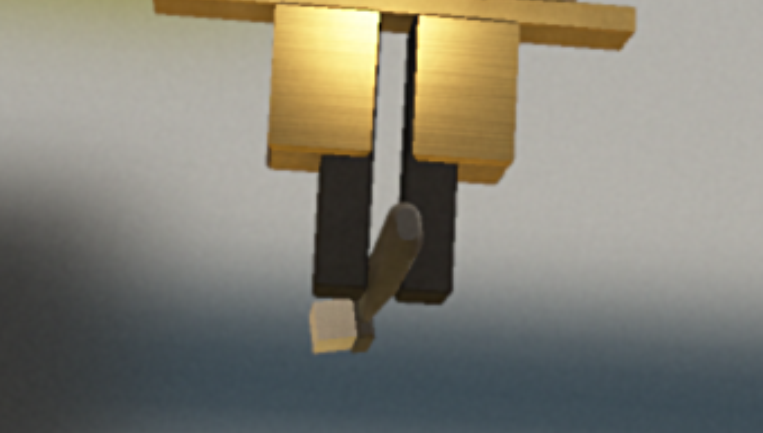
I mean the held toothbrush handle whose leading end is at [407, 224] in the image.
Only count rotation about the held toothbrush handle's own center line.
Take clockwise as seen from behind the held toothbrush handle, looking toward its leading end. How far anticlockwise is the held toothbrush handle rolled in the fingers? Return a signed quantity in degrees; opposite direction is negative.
-10
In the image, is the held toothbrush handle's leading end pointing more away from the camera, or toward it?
toward
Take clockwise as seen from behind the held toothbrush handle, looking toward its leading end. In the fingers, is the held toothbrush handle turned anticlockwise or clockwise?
clockwise
